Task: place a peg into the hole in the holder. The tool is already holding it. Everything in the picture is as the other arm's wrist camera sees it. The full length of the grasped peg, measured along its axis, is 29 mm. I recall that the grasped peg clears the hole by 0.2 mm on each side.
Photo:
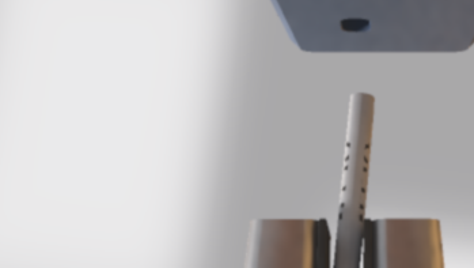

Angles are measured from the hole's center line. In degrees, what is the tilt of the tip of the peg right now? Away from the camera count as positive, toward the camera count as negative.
+15°

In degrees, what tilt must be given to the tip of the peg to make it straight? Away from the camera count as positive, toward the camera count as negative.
-15°

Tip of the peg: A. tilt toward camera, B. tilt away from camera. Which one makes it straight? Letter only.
A

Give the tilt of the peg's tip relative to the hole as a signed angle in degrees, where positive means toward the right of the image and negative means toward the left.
+5°

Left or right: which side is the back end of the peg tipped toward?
Left

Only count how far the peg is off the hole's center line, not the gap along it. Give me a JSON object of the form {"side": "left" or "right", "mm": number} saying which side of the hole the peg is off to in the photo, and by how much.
{"side": "right", "mm": 1}

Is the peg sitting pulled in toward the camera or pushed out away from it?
Pushed out away from the camera, 11 mm.
